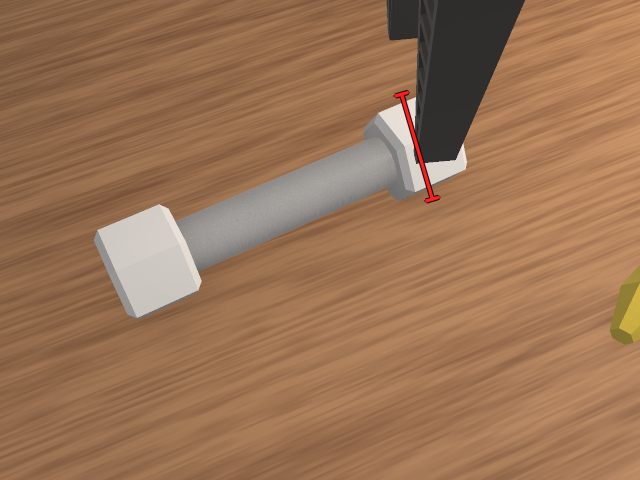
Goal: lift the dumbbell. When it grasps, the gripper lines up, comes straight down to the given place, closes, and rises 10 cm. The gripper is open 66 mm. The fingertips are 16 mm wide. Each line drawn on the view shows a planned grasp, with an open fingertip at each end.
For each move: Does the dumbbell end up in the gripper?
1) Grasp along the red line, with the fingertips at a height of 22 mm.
No.
